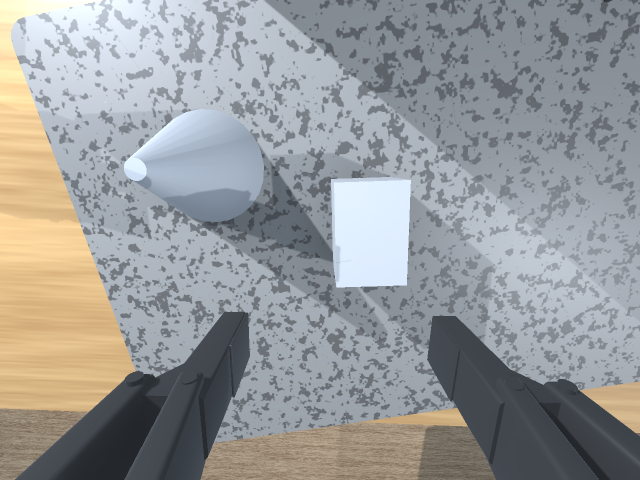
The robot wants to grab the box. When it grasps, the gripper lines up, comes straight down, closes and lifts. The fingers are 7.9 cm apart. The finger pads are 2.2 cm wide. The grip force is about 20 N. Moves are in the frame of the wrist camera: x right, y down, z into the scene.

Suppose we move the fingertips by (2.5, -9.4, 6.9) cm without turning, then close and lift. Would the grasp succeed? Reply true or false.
false

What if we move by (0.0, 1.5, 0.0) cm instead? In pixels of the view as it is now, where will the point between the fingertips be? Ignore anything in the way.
(339, 370)

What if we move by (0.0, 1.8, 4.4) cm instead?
(334, 342)

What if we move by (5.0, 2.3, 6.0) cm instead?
(412, 341)

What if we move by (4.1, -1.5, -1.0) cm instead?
(442, 307)

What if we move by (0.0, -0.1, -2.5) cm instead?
(344, 357)

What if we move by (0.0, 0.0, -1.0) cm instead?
(341, 344)

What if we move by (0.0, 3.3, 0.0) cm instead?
(339, 412)

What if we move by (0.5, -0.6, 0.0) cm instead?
(351, 322)
